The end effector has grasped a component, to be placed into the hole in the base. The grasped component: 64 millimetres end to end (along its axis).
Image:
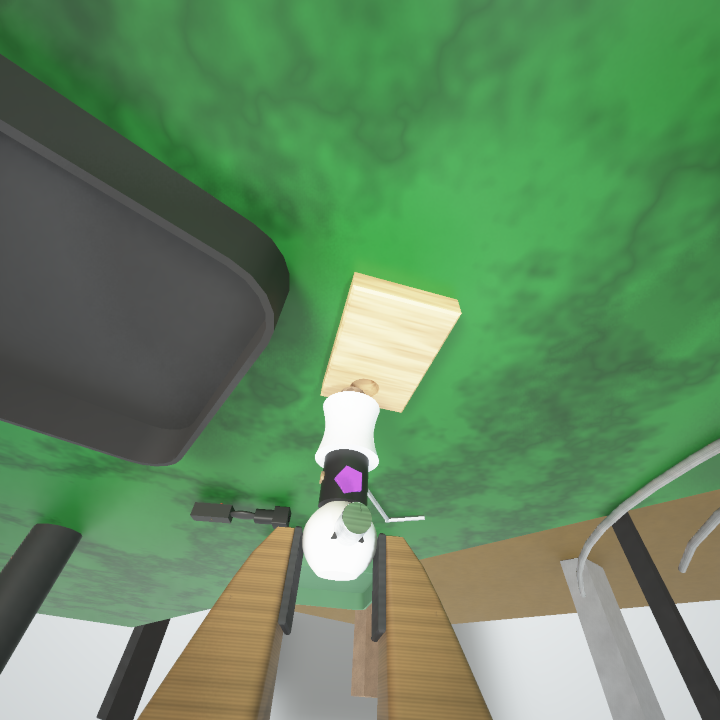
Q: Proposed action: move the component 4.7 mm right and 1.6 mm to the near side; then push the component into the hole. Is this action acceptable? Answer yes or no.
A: Yes. It's already straight, so go ahead.
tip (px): (352,394)
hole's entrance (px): (364,388)
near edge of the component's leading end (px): (353,386)
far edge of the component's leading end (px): (352,401)
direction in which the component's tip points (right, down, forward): [0.05, -0.71, 0.70]
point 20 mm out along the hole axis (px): (362,429)
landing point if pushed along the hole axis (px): (353,390)
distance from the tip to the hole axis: 5.0 mm
